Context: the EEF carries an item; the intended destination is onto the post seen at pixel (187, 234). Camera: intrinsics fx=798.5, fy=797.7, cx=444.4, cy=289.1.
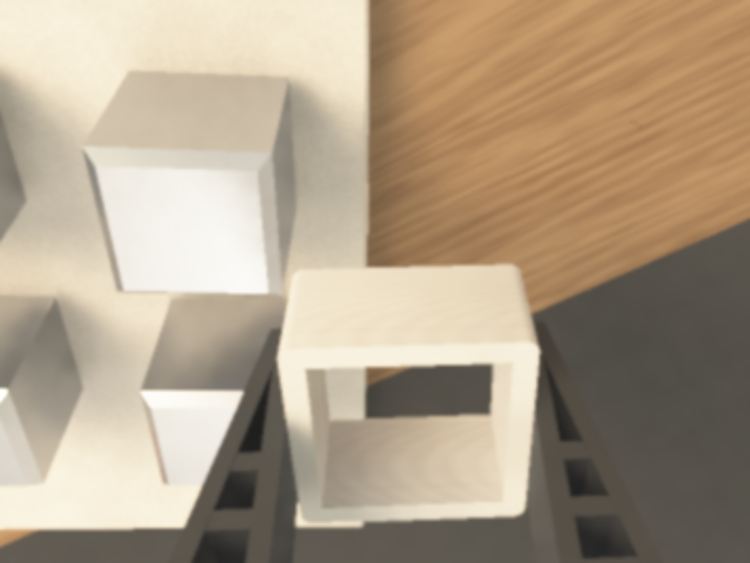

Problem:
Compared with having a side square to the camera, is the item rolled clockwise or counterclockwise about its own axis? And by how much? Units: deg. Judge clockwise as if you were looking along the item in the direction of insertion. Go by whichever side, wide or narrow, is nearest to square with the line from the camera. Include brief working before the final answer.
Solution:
Across its leading end, its midline runs from (302, 358) to (514, 352)
Square to the camera, that would run from (302, 358) to (514, 352)
So it's rolled about 0°
So: 0 deg

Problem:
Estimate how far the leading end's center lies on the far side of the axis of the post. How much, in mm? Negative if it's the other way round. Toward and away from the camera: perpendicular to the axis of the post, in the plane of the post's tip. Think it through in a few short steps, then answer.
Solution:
Leading end at (409, 355), post at (187, 234)
Gap along the axis ≈ 8.1 mm
Pushed straight on, it lands at (408, 320)
Its miss has a component of 57.5 px away from the camera
Scale that way ≈ 5.1 px/mm
Offset = 57.5 / 5.1 = 11.3 mm
So: +11.3

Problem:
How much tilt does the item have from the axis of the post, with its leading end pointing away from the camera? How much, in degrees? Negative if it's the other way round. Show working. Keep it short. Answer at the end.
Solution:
If it were straight, the item would be seen about 43° from end-on
It's seen about 39° from end-on
Its back end leans 43 - 39 = 4° towards the camera, so its leading end points away from the camera
So: +4

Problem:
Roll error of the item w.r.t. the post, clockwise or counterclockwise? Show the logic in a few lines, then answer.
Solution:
Across its leading end, its midline runs from (302, 358) to (514, 352)
Matched to the post, that would run from (302, 353) to (514, 356)
So it's rolled about 3° counterclockwise
So: counterclockwise

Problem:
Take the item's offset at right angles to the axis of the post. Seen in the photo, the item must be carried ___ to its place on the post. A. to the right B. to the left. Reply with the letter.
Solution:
B

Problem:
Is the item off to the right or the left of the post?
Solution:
It's off to the right.

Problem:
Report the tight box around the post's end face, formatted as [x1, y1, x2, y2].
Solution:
[95, 166, 267, 293]

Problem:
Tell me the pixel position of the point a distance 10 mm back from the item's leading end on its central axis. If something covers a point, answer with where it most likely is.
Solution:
(410, 399)

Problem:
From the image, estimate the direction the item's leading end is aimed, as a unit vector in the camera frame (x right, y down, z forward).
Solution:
[-0.05, -0.57, 0.82]

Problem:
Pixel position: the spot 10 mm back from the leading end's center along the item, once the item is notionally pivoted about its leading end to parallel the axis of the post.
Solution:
(411, 402)
